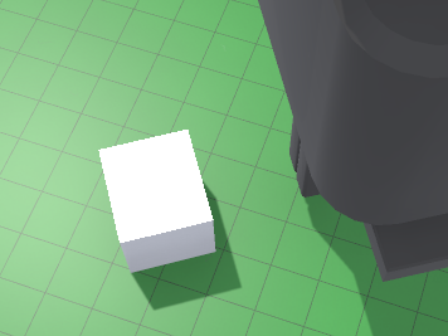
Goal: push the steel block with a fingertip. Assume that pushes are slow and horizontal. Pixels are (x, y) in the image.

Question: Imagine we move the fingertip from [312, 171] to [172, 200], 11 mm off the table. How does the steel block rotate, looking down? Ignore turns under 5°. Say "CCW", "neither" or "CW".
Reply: neither
